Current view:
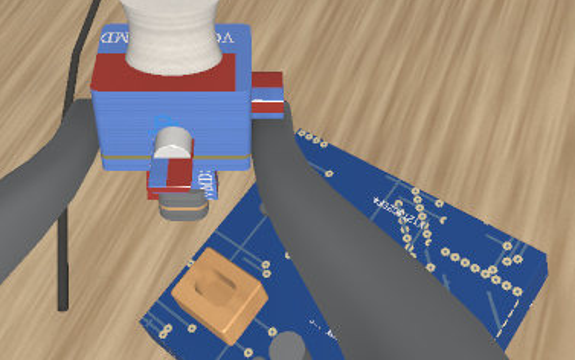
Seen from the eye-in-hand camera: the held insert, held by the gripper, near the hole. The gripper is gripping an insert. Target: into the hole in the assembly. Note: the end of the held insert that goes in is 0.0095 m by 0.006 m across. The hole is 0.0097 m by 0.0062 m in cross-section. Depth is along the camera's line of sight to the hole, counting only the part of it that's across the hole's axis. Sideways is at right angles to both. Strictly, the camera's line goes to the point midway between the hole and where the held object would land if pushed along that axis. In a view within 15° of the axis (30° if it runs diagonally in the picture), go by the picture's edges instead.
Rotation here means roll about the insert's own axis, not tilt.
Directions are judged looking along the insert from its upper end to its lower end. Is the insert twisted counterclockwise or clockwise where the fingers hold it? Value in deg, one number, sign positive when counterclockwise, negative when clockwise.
0
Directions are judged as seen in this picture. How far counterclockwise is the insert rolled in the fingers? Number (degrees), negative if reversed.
0
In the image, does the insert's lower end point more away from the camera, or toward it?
away
